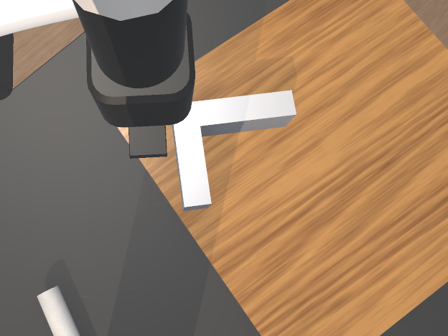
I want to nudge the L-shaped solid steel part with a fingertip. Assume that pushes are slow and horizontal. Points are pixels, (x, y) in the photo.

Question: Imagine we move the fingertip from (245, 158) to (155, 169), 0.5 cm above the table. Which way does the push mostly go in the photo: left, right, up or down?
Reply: left

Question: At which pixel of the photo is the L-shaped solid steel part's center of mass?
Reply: (215, 136)

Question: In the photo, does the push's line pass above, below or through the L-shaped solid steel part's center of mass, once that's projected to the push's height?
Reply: Below it

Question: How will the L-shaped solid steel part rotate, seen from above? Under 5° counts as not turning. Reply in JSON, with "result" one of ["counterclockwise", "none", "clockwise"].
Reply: {"result": "clockwise"}
